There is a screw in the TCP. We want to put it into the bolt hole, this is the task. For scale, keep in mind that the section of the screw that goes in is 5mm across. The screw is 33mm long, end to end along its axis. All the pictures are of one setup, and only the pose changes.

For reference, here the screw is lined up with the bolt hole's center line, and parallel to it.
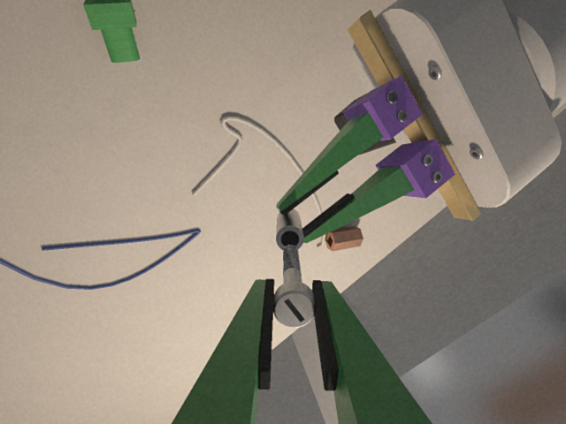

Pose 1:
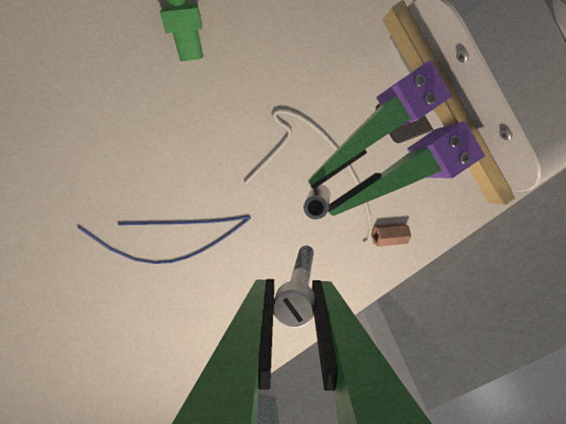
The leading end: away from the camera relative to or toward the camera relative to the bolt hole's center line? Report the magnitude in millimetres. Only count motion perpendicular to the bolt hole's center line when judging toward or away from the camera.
Away, 7.1 mm
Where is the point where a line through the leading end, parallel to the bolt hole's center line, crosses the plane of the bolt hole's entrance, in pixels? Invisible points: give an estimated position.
x=313, y=225

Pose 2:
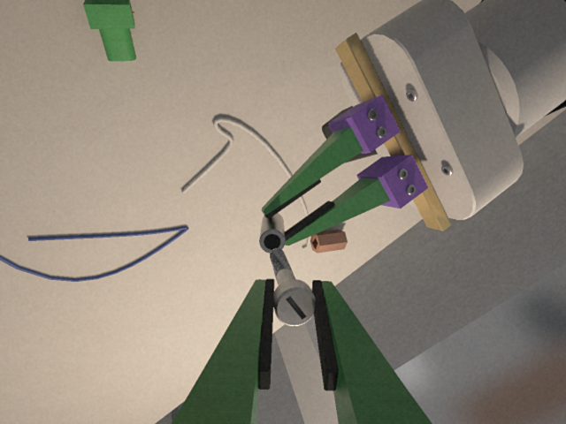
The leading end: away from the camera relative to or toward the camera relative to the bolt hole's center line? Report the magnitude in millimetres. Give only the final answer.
Toward, 2.9 mm
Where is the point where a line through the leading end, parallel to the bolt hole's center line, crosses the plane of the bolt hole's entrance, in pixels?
x=276, y=234

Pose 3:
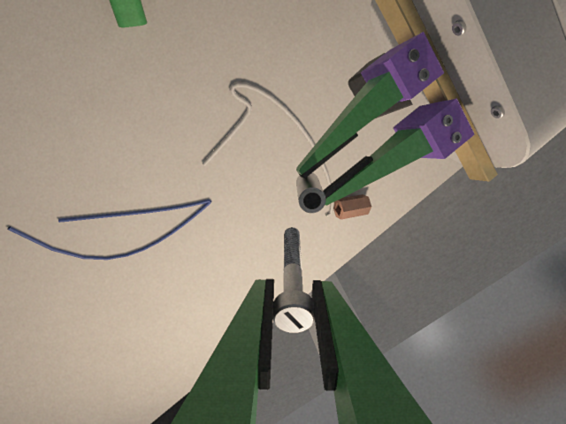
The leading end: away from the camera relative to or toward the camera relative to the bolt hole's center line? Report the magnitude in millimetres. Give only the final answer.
Away, 3.0 mm
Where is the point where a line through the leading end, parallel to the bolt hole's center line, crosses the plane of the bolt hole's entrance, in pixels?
x=290, y=212
